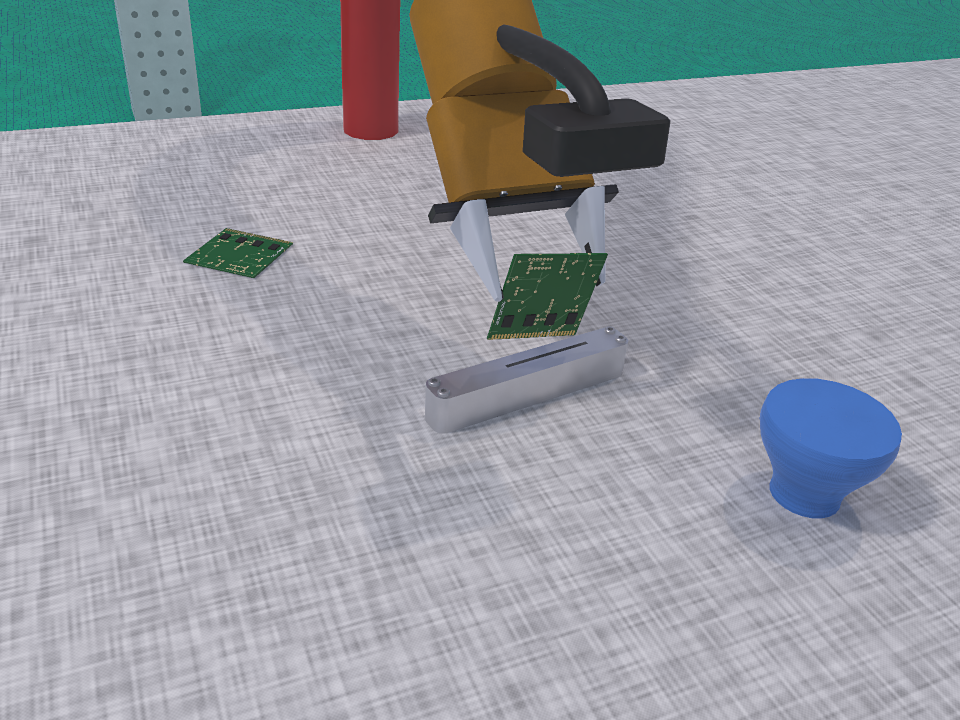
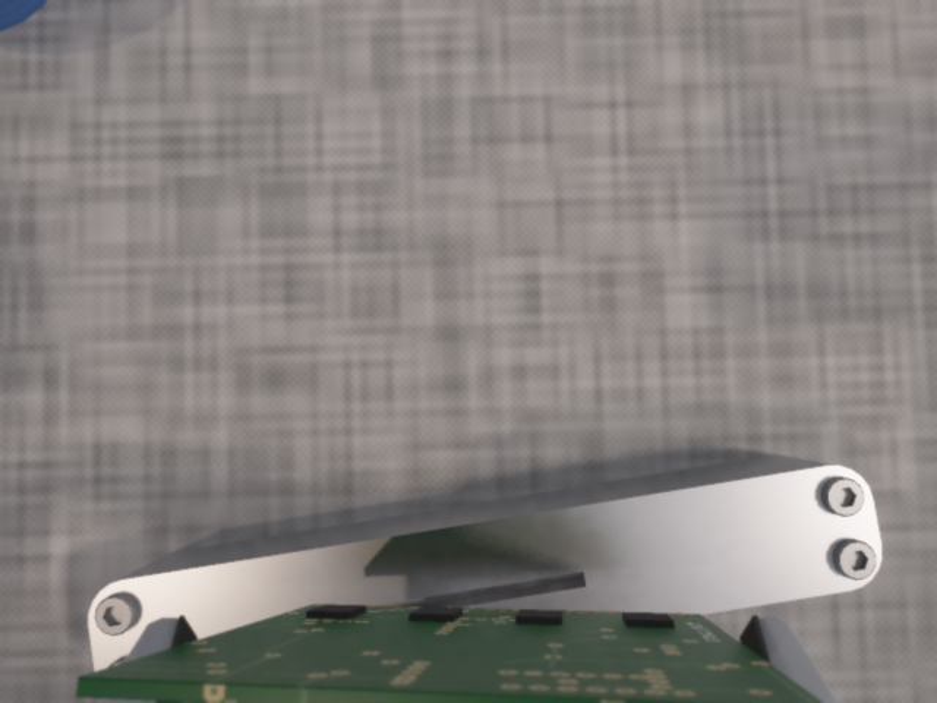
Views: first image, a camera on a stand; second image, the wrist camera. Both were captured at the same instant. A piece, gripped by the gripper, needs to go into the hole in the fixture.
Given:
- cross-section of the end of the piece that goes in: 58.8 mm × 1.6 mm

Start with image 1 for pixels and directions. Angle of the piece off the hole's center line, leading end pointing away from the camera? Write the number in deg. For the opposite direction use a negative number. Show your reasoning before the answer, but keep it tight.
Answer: Leading end at (531, 336)
50 mm back along its center line: (556, 268)
If it were straight, that would be at (540, 262)
The difference has a component of 3.2 px nearer to the camera
At about 0.84 px/mm, that's 3.2 / 0.84 = 3.8 mm
Its rear end leans asin(3.8 / 50) = 4° that way, so its leading end points further from the camera
So: 4
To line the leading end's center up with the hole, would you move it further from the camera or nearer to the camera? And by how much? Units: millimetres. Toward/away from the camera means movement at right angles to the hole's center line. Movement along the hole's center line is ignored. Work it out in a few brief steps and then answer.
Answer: Image 1: leading end at (531, 336), hole at (547, 354)
Image 2: leading end at (500, 614), hole at (415, 606)
Let g be the gap along the axis, d the offset away from image 1's camera, and s the offset to the right in image 1
s ≈ -10.7 mm
In image 1 it looks 9.0 mm out along the axis: 0.83 g + 0.55 d + 0.01 s = 9.0
In image 2 it looks -2.0 mm out along the axis: 0.26 g + 0.93 d - 0.24 s = -2.0
Solving: g = 17.5 mm, d = -9.8 mm
So: 9.8 mm further
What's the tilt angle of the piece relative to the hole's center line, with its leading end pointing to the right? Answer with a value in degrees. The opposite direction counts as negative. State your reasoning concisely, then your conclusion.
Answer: Leading end at (531, 336)
50 mm back along its center line: (556, 268)
If it were straight, that would be at (540, 262)
The difference has a component of 17.2 px to the right
At about 1.8 px/mm, that's 17.2 / 1.8 = 9.6 mm
Its rear end leans asin(9.6 / 50) = 11° that way, so its leading end points to the left
So: -11
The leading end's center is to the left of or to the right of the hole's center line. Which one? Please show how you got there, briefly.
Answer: Leading end at (531, 336), hole at (547, 354)
Gap along the axis ≈ 17.4 mm
Pushed straight in, it lands at (529, 361)
Its miss has a component of 17.6 px to the left
Scale that way ≈ 1.65 px/mm
Offset = 17.6 / 1.65 = 10.7 mm
So: Left
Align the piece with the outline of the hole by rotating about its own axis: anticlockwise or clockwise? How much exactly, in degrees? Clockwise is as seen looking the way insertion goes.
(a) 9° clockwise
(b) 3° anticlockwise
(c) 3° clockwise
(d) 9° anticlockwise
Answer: d
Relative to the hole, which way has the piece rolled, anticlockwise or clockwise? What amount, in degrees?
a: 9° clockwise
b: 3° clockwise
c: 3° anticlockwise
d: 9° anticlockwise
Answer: a
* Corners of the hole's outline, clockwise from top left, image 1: (505, 365), (585, 341), (588, 343), (507, 367)
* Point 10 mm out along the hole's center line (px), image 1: (549, 340)
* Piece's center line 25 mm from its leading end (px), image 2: (481, 637)
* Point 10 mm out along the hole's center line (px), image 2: (411, 623)
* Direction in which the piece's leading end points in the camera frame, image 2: [0.13, 0.21, 0.97]
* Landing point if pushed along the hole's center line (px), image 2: (496, 586)
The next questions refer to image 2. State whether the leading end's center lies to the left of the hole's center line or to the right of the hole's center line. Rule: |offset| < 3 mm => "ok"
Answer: Right
